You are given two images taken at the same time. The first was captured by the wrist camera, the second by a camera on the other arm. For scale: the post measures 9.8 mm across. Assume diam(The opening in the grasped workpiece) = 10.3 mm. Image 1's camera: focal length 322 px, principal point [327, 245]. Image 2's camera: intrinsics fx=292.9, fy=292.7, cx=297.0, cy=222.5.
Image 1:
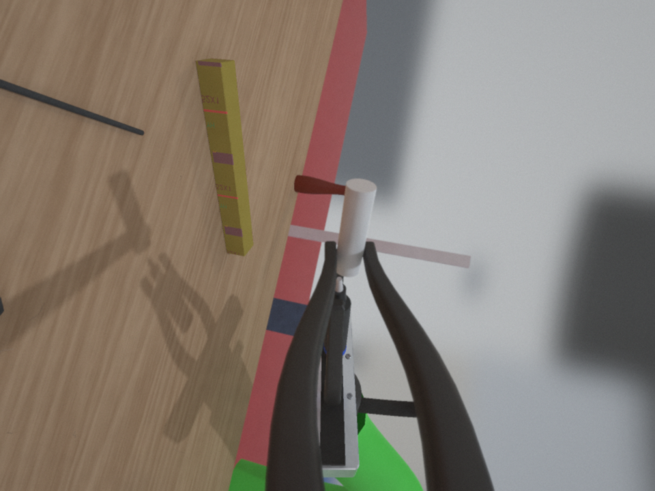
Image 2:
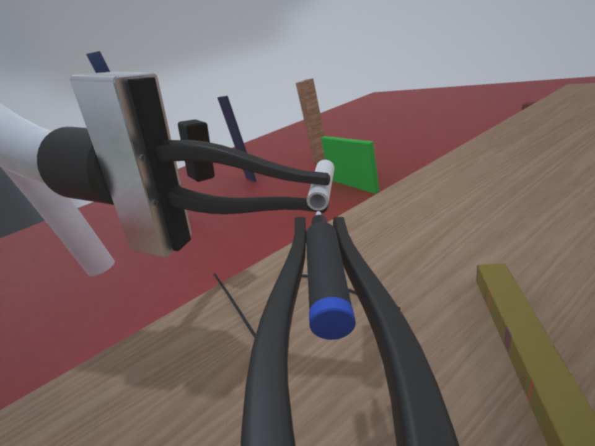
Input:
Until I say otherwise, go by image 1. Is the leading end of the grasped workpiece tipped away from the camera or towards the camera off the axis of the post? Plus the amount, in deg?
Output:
10° towards
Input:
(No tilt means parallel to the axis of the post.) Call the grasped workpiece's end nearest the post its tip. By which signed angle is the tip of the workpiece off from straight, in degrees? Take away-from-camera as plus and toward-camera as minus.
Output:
-10°
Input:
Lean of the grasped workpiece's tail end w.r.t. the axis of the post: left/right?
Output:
right
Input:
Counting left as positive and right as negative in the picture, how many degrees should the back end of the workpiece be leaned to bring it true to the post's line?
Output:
4°
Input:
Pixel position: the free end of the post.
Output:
[339, 278]
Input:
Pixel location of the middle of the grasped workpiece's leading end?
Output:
[346, 269]
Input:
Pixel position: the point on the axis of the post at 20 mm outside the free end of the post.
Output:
[340, 254]
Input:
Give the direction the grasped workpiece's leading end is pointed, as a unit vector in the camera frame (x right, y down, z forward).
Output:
[-0.10, 0.80, 0.59]
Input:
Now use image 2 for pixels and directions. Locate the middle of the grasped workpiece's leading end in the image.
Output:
[317, 201]
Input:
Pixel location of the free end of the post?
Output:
[318, 213]
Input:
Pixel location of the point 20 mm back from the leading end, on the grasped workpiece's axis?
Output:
[321, 186]
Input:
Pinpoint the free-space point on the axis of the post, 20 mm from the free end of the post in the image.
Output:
[316, 198]
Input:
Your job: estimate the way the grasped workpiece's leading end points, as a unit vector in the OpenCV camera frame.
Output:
[-0.17, 0.57, -0.80]
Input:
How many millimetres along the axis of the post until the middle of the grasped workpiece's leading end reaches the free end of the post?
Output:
8.7 mm
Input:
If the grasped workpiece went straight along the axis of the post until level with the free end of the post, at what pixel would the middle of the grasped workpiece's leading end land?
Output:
[318, 207]
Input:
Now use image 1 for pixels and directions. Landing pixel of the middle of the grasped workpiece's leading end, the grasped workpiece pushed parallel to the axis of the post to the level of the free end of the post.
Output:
[346, 279]
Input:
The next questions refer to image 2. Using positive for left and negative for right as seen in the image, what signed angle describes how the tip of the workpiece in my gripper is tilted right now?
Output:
11°
